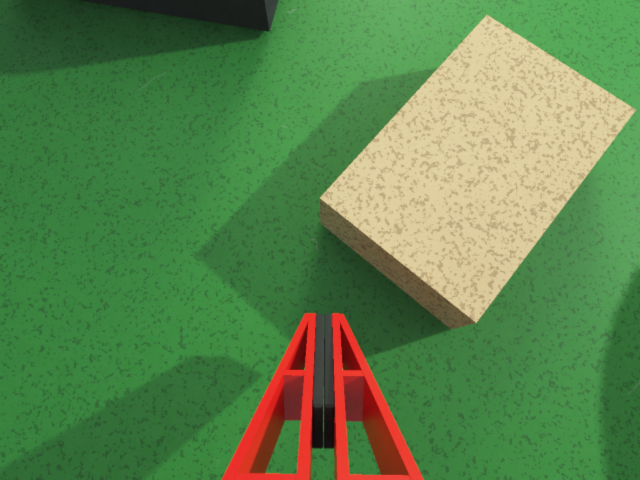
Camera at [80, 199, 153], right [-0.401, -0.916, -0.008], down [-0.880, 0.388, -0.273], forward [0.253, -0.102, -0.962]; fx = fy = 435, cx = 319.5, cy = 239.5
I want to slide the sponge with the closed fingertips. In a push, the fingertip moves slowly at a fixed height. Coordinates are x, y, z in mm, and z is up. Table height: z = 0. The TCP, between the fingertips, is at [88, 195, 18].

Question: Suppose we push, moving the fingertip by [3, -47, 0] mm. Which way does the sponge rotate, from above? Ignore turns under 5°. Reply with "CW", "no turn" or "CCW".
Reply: CCW

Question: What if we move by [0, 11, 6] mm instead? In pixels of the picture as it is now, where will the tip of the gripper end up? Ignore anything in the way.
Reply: [287, 346]
